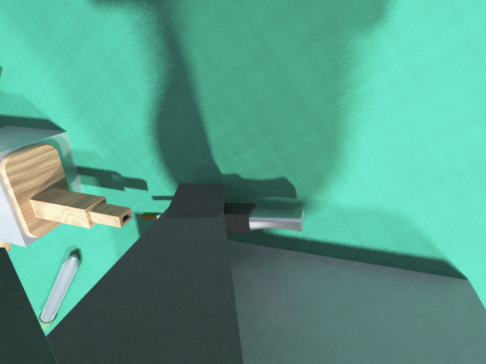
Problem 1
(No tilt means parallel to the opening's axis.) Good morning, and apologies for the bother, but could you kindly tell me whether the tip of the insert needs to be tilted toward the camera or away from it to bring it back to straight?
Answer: Toward

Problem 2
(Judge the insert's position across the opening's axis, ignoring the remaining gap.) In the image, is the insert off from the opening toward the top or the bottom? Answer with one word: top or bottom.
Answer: top

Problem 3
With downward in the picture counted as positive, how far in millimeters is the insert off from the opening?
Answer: -2 mm

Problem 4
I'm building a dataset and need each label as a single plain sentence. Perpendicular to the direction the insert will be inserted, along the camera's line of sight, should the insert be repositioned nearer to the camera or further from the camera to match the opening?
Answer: It should be repositioned nearer to the camera.

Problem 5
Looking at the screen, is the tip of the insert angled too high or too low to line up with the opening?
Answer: Too low
